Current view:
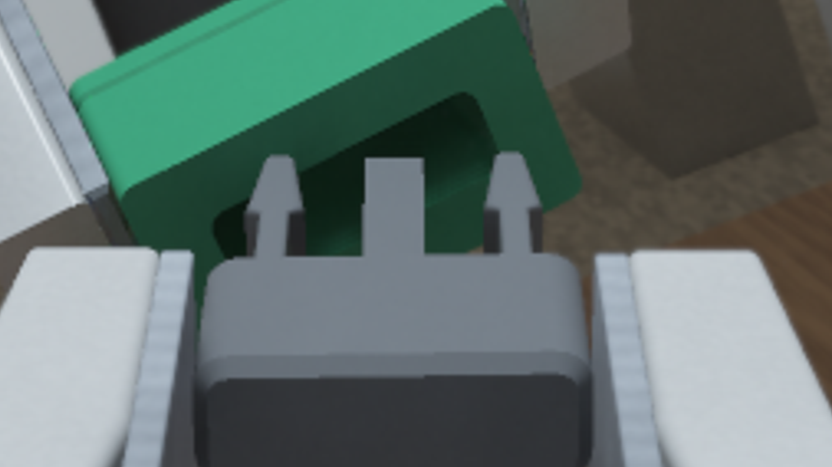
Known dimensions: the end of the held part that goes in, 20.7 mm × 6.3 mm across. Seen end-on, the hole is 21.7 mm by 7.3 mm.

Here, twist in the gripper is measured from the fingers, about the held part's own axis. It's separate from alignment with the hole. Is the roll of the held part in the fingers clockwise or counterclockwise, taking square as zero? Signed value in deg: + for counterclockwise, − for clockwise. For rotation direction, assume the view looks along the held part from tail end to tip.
+1
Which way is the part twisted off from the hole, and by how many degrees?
Clockwise, 21°
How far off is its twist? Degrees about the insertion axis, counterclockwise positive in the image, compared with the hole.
-21
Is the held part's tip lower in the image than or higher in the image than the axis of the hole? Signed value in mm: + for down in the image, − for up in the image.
-1
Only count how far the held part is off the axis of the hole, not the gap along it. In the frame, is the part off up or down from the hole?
up
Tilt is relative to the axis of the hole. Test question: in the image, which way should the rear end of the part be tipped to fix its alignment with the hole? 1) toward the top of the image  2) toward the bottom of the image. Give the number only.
1
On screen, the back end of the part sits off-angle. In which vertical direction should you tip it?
Up
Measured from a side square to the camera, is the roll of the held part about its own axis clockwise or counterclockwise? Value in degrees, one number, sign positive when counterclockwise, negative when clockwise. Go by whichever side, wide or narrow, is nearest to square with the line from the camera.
+1
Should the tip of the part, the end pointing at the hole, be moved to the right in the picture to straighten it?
No
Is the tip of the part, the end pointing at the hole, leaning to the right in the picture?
Yes
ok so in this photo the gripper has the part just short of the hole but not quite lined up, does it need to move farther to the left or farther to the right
farther to the left
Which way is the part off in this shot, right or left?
It's off to the right.
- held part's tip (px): [395, 194]
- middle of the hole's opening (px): [358, 192]
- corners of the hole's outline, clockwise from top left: [205, 219], [471, 85], [505, 167], [244, 300]
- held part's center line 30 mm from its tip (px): [393, 416]
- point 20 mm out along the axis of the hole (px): [437, 308]
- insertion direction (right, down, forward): [-0.29, -0.28, 0.91]
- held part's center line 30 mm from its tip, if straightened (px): [529, 380]
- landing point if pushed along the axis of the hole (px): [383, 177]
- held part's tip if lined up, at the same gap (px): [369, 209]
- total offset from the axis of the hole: 2 mm
